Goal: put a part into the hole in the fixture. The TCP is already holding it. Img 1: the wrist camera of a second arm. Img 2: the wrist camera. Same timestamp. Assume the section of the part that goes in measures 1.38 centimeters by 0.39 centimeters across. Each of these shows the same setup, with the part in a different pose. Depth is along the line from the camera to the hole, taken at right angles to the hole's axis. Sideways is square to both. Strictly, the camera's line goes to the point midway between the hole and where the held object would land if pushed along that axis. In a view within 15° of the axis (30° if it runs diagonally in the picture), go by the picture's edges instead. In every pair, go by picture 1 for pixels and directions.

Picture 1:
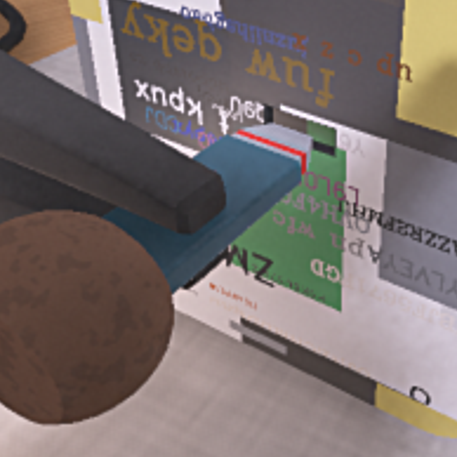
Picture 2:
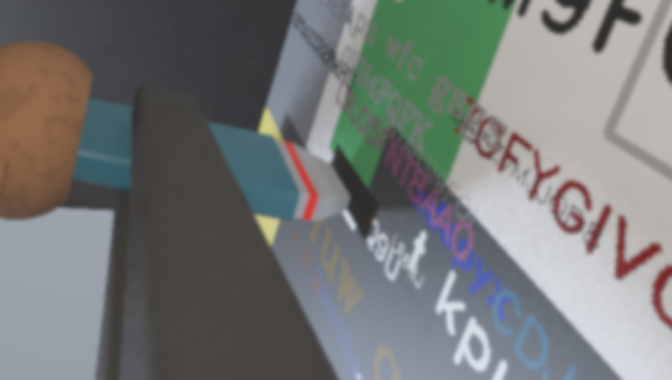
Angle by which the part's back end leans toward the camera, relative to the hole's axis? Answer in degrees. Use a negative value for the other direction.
0
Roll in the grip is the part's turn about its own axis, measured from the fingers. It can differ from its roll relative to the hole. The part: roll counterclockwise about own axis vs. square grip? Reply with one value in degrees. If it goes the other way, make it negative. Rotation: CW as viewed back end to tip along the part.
0

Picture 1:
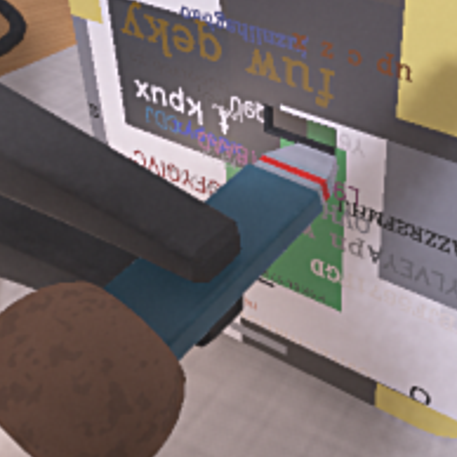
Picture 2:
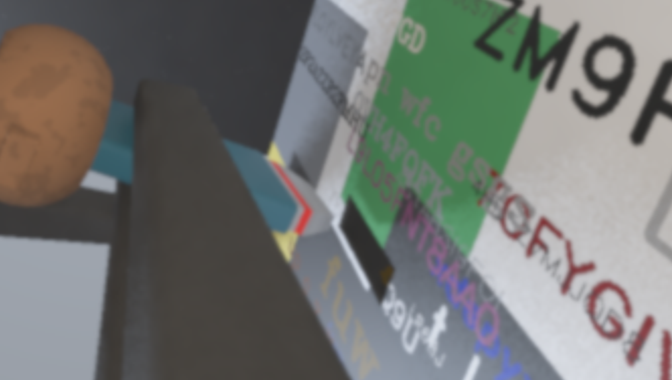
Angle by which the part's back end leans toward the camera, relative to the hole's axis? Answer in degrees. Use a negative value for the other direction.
-13
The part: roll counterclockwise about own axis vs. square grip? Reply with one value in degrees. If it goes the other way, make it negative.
4
